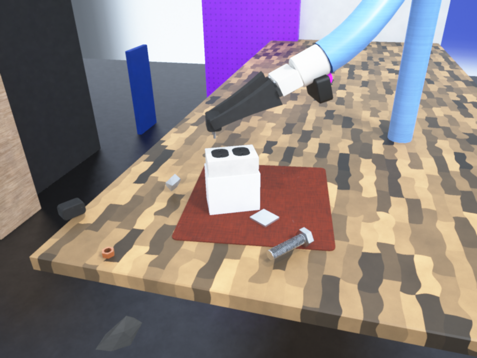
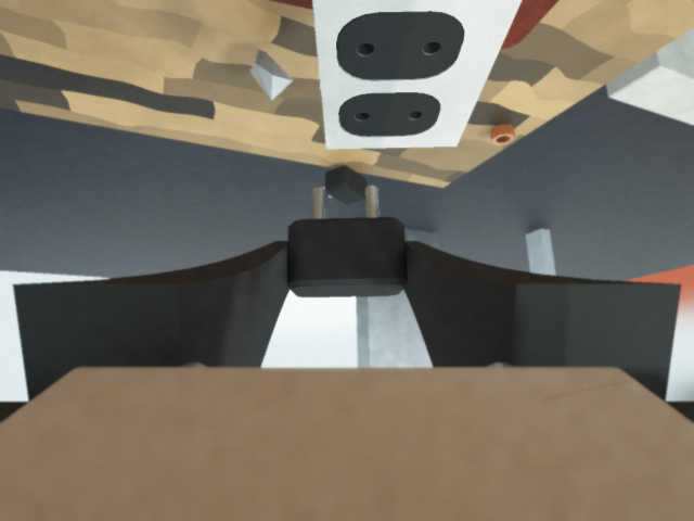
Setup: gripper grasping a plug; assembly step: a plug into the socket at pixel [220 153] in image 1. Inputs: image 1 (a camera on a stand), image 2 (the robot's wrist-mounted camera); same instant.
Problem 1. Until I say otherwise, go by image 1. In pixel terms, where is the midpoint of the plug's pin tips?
(214, 136)
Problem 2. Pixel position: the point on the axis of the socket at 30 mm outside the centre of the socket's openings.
(219, 136)
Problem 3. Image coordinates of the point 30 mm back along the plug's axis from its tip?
(213, 119)
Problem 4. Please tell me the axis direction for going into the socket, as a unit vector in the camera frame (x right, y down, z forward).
[0.02, 0.88, 0.48]
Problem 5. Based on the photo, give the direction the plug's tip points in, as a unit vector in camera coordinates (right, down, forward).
[0.02, 0.88, 0.48]
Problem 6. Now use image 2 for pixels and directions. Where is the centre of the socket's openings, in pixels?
(388, 116)
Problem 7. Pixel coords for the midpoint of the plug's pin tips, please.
(345, 188)
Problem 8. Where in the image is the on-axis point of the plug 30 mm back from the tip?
(347, 269)
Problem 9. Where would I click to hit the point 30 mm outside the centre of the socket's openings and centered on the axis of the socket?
(392, 194)
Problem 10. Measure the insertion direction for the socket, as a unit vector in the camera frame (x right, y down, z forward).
[-0.02, -0.97, 0.26]
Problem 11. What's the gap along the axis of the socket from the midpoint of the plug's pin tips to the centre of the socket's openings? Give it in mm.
24.2 mm
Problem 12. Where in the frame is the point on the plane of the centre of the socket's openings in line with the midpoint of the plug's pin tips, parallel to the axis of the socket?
(343, 127)
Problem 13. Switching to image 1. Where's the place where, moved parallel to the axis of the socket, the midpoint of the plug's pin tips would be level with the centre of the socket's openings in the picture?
(214, 149)
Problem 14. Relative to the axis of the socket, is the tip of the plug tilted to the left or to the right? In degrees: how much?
0°
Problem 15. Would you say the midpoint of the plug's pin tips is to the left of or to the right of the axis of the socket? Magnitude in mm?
Left, 8.6 mm
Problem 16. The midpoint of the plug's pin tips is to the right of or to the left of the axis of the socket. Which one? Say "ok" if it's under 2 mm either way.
Left
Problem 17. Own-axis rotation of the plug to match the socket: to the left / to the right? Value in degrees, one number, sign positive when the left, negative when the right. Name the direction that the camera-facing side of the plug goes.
0
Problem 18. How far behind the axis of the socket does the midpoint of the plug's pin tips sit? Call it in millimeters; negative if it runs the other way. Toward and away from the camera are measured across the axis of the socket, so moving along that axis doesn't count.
15.5
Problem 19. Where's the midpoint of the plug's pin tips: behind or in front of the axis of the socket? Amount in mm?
Behind, 15.5 mm
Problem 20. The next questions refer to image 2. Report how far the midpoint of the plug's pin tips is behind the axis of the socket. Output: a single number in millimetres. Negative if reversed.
6.1
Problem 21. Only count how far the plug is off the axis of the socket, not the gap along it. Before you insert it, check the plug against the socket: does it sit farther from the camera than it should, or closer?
Farther
